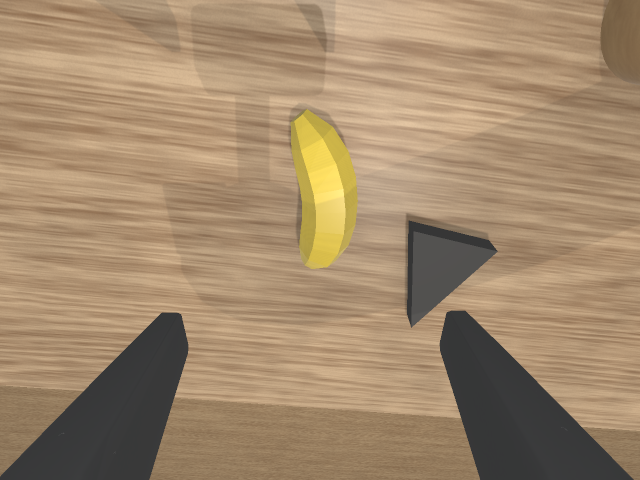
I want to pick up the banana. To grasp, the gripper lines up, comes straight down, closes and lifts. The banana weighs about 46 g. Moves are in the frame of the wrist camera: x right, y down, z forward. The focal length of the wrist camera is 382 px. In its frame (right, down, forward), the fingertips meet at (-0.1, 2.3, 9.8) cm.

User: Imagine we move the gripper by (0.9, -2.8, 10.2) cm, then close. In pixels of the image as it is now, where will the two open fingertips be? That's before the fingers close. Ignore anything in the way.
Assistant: (272, 229) and (398, 229)

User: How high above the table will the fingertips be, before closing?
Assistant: 3.8 cm

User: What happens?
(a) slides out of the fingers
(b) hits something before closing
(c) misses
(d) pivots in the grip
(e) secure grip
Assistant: c
